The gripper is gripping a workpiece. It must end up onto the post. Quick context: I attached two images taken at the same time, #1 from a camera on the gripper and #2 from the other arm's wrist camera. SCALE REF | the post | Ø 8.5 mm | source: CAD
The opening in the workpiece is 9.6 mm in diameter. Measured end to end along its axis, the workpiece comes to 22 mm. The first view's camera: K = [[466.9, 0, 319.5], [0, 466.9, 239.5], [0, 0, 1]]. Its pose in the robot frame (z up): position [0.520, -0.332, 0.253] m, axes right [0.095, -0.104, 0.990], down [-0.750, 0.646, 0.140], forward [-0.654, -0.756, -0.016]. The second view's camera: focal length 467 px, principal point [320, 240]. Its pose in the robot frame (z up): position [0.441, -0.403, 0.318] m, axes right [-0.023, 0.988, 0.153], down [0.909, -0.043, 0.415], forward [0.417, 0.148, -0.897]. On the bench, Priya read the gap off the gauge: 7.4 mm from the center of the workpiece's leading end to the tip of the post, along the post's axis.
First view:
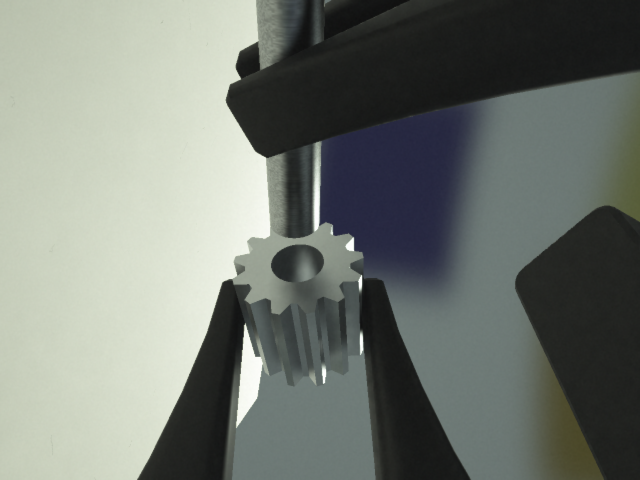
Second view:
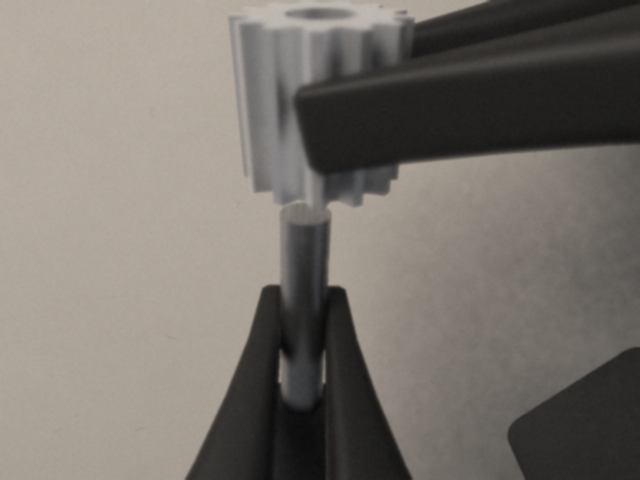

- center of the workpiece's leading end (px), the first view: [297, 262]
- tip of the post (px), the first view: [294, 222]
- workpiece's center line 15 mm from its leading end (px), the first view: [305, 314]
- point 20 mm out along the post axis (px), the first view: [296, 300]
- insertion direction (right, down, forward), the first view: [0.02, -0.76, -0.65]
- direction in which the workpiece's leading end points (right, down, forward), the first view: [-0.07, -0.73, -0.68]
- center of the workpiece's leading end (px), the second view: [321, 171]
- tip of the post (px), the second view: [305, 213]
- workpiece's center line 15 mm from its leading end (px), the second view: [321, 72]
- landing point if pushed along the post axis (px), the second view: [319, 214]
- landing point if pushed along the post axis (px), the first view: [297, 230]

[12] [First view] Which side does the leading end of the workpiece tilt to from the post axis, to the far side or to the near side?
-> near side

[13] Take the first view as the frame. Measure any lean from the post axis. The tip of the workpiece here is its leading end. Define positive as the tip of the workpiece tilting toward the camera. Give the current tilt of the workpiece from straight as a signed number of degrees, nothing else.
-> 1.8

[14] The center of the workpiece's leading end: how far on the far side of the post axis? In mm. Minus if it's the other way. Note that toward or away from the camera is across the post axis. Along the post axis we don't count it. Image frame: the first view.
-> -2.2

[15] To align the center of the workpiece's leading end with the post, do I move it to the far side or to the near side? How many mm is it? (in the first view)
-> 2.2 mm to the far side

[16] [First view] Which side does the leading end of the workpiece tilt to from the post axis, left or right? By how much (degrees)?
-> 5.4 degrees left

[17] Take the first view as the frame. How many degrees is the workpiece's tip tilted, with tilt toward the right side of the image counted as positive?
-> -5.4°

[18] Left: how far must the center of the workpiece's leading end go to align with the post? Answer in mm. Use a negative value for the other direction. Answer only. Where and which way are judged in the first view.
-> 0.4

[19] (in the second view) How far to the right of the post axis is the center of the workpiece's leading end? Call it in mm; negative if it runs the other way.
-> 2.2
